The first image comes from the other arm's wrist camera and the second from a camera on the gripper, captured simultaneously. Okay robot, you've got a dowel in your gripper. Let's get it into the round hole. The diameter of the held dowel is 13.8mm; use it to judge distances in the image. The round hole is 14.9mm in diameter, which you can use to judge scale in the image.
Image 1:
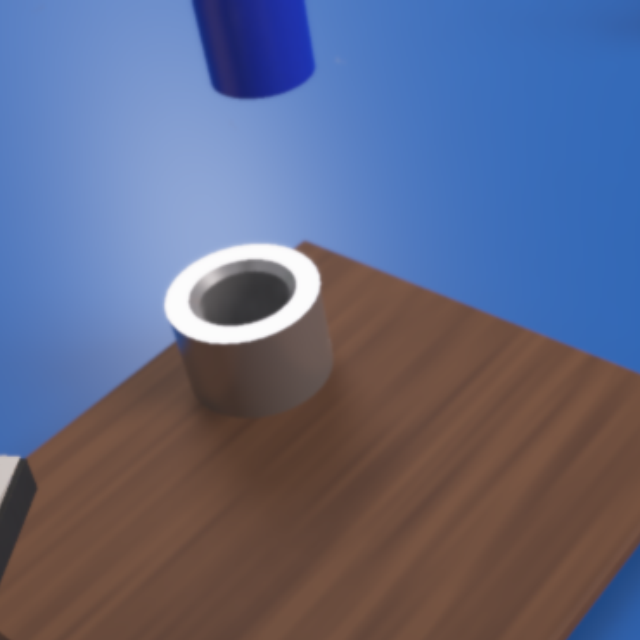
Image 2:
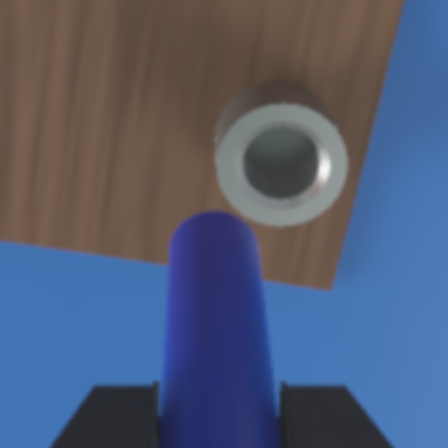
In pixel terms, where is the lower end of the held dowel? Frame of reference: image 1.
(262, 72)
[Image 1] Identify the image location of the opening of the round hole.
(242, 291)
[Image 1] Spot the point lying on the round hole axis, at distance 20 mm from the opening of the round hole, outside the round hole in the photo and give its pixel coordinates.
(215, 184)
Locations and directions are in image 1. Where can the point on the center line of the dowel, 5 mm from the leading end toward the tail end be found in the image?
(255, 36)
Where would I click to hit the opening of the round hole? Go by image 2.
(282, 166)
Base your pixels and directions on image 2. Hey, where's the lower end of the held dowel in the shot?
(213, 251)
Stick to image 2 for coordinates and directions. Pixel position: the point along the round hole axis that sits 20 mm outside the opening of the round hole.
(290, 206)
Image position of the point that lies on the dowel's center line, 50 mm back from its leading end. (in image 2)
(219, 438)
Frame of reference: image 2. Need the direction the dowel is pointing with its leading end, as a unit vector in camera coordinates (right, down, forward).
[0.00, -0.55, 0.83]
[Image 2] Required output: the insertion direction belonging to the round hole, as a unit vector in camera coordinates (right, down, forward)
[0.00, -0.55, 0.83]
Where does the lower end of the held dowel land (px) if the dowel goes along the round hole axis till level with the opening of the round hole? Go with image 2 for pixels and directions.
(210, 163)
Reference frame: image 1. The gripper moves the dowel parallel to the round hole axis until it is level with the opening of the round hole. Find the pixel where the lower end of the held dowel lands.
(311, 312)
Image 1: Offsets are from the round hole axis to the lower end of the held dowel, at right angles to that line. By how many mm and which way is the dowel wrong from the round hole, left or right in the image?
10 mm right
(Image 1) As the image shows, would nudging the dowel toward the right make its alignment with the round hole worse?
Yes
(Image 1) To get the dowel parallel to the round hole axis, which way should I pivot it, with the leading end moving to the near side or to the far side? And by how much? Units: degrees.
0°
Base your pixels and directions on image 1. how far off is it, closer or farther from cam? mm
closer, 9 mm
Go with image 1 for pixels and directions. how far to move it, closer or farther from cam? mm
farther, 9 mm
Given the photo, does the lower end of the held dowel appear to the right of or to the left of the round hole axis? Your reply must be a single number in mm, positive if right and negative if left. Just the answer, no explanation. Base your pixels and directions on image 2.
-13
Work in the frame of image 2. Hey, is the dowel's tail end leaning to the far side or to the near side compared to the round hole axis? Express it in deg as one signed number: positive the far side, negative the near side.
0
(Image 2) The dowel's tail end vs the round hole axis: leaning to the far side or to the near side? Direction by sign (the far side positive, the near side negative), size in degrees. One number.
0
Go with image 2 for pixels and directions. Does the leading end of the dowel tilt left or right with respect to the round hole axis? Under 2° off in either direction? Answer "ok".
ok
